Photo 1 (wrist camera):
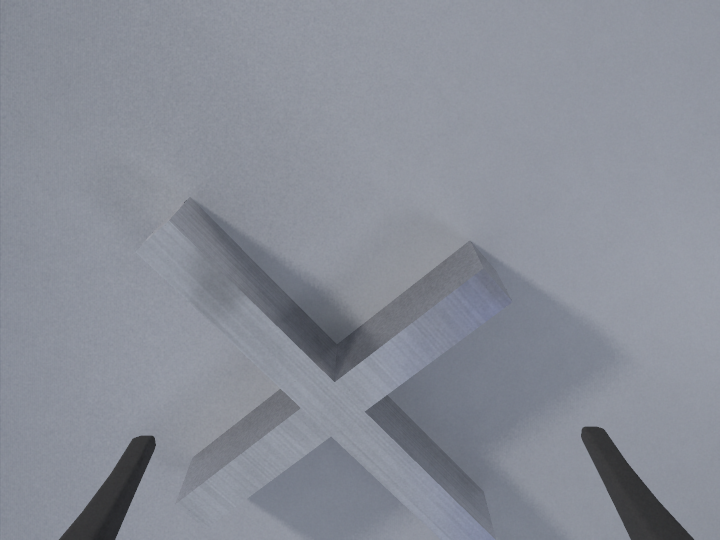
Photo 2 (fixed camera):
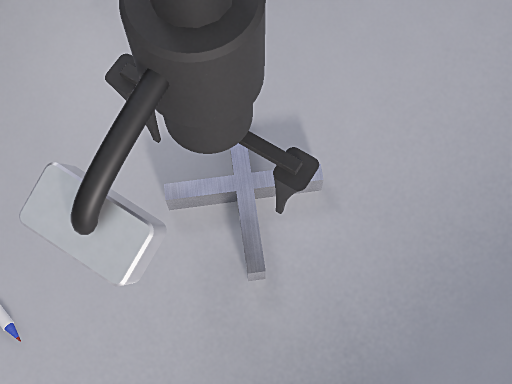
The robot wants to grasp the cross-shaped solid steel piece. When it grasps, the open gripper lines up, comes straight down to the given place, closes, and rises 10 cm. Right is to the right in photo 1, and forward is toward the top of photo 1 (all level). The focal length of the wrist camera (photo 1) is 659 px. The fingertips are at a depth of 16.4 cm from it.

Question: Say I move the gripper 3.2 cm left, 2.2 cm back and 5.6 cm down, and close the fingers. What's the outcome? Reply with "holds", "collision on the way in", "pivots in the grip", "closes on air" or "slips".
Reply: holds
